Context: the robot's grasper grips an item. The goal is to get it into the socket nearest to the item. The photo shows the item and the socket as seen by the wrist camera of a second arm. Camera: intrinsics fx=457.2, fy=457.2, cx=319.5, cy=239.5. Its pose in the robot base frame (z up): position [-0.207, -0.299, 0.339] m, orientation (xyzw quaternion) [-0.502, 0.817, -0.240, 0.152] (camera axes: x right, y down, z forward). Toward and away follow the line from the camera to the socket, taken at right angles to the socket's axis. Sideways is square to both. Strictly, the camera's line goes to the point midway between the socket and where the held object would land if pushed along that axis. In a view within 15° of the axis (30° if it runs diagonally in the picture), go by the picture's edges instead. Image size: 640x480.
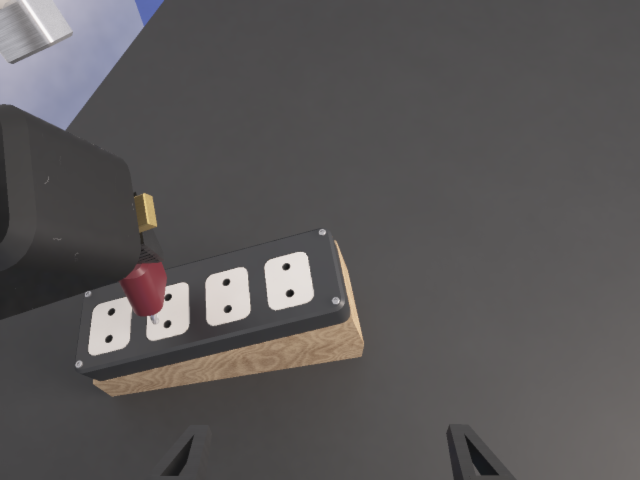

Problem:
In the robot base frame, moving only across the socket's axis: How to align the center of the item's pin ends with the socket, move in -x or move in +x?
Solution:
-x
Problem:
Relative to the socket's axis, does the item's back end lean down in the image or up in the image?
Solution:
Up
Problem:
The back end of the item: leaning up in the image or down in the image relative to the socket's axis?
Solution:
Up
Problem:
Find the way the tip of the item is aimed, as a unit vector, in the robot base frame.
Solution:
[-0.13, 0.10, -0.99]
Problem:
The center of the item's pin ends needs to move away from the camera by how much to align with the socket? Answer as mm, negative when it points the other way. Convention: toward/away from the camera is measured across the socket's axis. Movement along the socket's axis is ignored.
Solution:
-3.7
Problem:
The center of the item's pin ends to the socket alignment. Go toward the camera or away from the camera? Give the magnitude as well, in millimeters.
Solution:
3.7 mm toward
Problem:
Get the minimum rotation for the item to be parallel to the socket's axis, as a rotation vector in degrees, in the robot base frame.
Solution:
[-18, -4, 2]
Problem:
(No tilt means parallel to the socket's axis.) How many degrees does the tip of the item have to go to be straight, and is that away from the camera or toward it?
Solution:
5°, toward the camera
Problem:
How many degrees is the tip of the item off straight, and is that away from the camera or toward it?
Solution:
5°, away from the camera
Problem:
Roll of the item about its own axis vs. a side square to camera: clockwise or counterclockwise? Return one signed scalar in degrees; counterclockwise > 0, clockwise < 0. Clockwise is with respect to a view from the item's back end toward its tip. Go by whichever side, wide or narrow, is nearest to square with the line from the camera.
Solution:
-24
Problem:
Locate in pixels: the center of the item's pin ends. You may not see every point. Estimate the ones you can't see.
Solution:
(157, 309)
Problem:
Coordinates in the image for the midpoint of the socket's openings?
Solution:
(167, 310)
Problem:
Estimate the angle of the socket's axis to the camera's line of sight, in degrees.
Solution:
38
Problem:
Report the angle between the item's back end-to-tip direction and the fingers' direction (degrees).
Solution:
36
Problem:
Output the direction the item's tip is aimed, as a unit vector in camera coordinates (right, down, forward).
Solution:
[-0.02, 0.67, 0.74]
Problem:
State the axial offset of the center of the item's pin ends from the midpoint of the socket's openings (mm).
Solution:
4.0
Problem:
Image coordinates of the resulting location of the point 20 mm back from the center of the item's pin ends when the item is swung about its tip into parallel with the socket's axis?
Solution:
(140, 296)
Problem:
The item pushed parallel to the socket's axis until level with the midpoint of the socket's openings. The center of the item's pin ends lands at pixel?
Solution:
(161, 311)
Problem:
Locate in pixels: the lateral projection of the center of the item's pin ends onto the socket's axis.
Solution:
(164, 308)
